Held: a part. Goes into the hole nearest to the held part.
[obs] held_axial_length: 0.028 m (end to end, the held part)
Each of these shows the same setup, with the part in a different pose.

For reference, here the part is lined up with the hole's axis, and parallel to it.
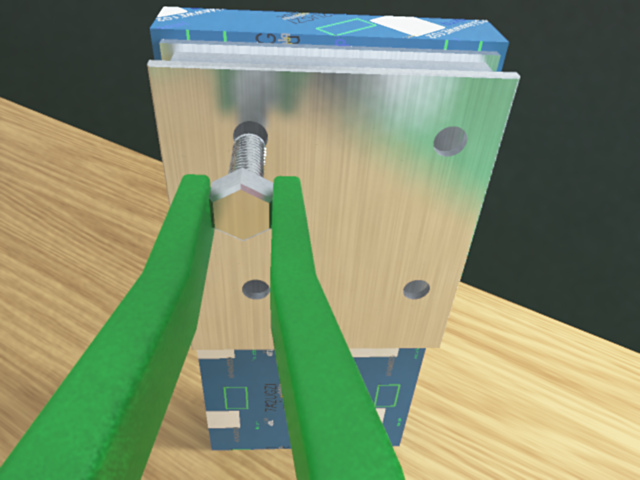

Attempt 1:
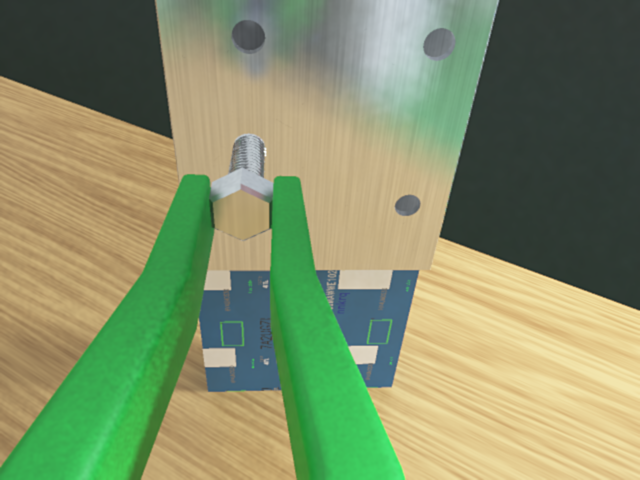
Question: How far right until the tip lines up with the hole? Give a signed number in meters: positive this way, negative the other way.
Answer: -0.0029

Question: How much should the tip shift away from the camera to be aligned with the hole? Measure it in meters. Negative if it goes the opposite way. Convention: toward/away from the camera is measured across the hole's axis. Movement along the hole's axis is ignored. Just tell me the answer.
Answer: -0.0176

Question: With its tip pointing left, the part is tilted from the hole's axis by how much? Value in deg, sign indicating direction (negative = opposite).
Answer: -1
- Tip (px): (249, 147)
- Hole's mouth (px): (248, 37)
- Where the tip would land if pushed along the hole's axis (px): (253, 101)
